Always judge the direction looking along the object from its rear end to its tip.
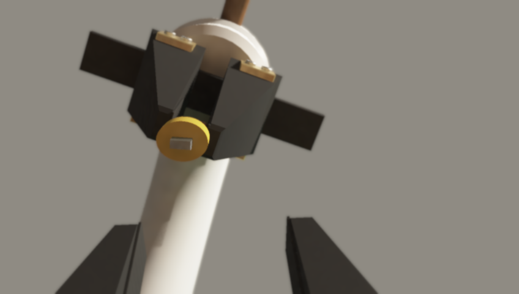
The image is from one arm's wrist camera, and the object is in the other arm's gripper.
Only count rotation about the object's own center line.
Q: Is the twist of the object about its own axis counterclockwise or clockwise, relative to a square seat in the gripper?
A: clockwise
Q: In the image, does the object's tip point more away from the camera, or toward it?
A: toward
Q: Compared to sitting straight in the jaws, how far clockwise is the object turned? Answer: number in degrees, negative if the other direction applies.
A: 15
